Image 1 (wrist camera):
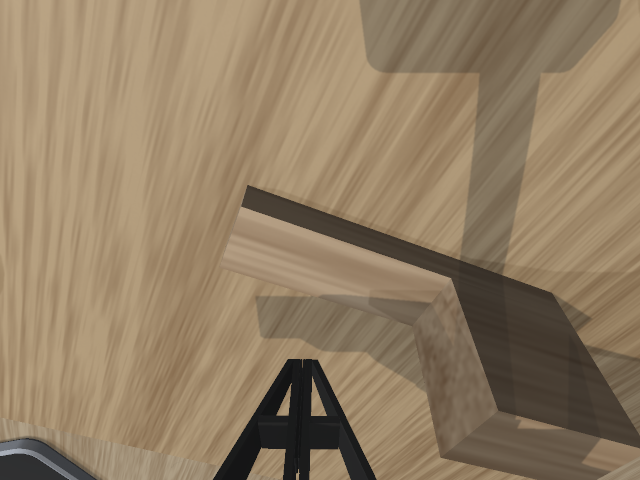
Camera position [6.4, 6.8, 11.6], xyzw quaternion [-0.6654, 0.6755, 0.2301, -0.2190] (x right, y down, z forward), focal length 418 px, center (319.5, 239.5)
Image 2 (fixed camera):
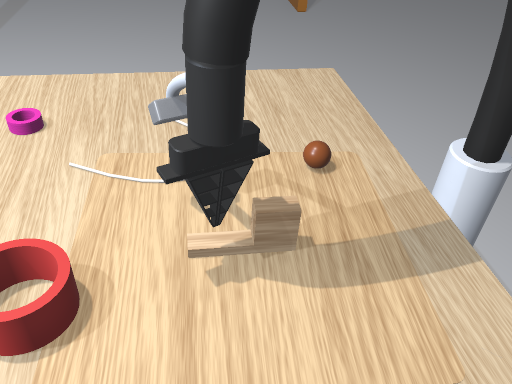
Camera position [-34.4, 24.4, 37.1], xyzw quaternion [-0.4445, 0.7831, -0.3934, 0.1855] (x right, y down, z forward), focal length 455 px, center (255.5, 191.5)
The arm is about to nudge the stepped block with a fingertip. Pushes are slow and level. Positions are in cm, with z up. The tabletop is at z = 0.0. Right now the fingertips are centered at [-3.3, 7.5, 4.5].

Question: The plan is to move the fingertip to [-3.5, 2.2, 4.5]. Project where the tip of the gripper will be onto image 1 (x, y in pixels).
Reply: [493, 370]

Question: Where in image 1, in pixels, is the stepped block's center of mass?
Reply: [463, 336]

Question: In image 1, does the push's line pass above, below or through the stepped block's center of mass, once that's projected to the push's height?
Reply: Above it

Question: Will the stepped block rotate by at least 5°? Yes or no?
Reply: Yes

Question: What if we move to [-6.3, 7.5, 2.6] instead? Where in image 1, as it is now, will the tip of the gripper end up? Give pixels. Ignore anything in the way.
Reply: [308, 372]

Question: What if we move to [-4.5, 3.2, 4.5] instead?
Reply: [453, 391]

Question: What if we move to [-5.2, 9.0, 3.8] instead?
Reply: [259, 385]
